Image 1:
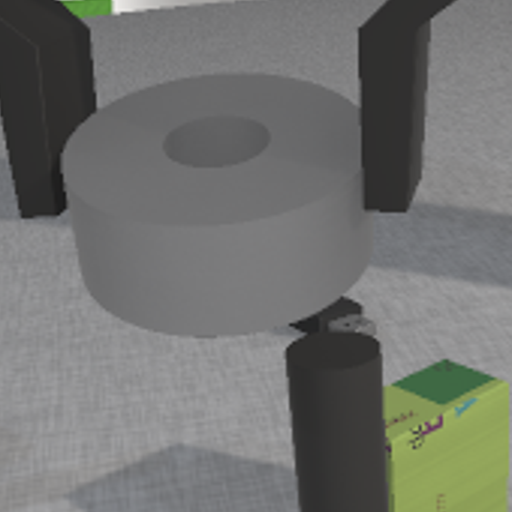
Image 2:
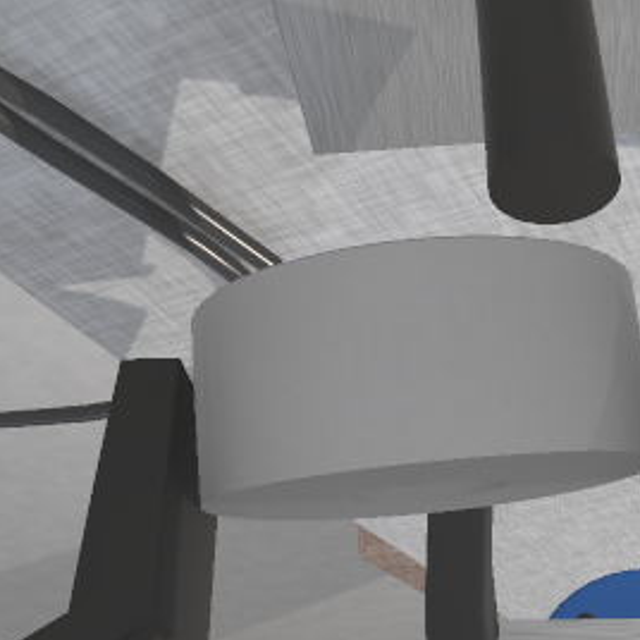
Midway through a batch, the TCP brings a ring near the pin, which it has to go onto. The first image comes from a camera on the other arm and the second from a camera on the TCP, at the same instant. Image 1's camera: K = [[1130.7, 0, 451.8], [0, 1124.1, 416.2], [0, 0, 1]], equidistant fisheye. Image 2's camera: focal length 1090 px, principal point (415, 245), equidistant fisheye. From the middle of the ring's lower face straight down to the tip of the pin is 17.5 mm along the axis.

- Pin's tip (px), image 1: (333, 349)
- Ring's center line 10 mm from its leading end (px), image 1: (221, 194)
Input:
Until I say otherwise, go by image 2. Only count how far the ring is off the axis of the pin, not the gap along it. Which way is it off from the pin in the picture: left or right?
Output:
Left
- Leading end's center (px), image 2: (412, 311)
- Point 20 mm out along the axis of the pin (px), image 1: (326, 234)
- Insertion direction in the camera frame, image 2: [-0.01, -0.83, 0.56]
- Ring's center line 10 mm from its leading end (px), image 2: (421, 402)
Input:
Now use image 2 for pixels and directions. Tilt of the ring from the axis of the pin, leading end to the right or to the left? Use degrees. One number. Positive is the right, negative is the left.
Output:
-4
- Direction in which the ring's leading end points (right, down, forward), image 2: [-0.10, -0.94, 0.33]
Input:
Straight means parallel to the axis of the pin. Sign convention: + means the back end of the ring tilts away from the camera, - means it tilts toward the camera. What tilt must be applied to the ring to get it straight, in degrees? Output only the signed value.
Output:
-15
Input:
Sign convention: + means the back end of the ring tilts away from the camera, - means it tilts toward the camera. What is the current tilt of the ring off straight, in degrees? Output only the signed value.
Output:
+15
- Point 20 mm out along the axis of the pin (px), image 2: (569, 333)
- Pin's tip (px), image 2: (554, 186)
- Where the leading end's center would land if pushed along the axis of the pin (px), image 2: (410, 183)
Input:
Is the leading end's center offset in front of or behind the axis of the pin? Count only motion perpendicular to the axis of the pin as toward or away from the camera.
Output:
In front
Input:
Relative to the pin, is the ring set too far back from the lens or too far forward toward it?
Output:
Too far forward toward the lens, 2.2 mm.
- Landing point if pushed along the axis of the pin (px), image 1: (235, 344)
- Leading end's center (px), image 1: (225, 246)
